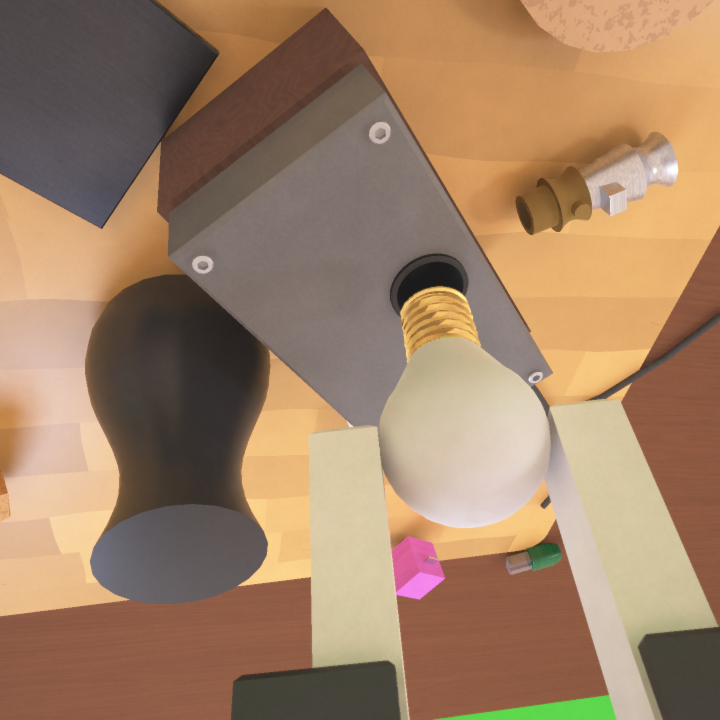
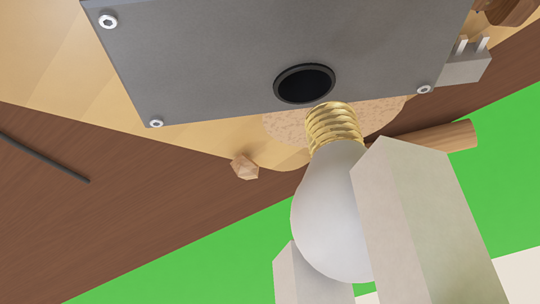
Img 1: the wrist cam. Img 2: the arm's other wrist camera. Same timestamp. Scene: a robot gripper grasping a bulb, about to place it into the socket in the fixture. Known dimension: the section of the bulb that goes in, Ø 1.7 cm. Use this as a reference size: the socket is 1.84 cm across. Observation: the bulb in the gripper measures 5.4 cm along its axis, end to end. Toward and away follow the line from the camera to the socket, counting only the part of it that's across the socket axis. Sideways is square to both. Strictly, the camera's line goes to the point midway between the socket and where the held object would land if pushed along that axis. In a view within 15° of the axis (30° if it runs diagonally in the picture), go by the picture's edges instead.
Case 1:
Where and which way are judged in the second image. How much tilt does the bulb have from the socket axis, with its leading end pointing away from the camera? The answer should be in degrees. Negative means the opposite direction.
12

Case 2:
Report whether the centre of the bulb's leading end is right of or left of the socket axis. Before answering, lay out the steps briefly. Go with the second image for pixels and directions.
Leading end at [329, 118], socket at [304, 86]
Gap along the axis ≈ 14.0 mm
Pushed straight in, it lands at [321, 83]
Its miss has a component of 17.3 px right
Scale that way ≈ 3.0 px/mm
Offset = 17.3 / 3.0 = 5.8 mm
Answer: right
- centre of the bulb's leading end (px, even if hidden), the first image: [434, 310]
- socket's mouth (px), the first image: [430, 292]
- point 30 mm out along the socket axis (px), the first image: [471, 364]
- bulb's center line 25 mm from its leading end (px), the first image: [451, 391]
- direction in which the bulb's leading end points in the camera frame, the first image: [-0.07, -0.74, 0.66]
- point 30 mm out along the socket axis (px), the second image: [320, 166]
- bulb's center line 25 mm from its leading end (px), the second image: [344, 180]
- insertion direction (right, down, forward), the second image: [-0.13, -0.87, 0.48]
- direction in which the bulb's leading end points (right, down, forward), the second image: [-0.09, -0.76, 0.64]
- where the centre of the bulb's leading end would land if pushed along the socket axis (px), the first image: [417, 279]

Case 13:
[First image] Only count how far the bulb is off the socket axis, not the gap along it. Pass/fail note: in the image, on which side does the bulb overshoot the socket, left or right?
Left

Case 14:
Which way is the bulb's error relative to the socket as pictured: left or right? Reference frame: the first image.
Left

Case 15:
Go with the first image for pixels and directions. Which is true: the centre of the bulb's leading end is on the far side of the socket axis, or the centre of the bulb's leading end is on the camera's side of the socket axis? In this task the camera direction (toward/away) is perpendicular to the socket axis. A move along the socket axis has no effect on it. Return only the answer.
camera's side

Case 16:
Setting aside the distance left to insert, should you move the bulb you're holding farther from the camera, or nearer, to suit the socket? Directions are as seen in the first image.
Farther
